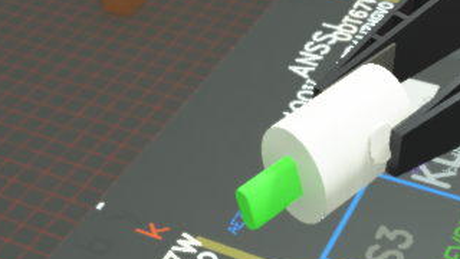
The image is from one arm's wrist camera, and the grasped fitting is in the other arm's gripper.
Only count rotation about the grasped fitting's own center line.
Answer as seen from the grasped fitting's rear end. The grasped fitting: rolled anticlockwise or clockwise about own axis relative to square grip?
clockwise

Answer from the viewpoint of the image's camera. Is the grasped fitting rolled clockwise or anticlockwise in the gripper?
anticlockwise

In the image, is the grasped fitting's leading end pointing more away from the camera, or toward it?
toward

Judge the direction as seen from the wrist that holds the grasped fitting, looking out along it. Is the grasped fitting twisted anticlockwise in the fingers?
no
